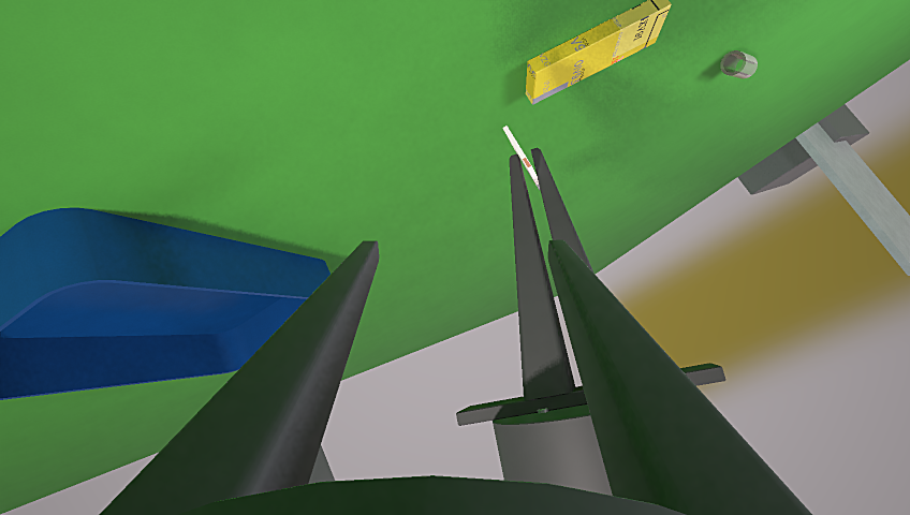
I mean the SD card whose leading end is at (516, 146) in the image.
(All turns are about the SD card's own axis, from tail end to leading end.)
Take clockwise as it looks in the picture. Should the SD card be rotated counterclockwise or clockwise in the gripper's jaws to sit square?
clockwise
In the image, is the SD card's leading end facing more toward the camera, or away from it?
toward
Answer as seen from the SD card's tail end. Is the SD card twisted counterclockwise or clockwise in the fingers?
clockwise
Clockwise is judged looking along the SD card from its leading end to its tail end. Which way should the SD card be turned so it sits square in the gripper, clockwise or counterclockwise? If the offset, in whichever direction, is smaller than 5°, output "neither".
clockwise
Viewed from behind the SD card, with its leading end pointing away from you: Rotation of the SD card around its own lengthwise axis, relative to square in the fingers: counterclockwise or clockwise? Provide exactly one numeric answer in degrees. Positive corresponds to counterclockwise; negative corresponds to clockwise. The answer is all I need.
-17
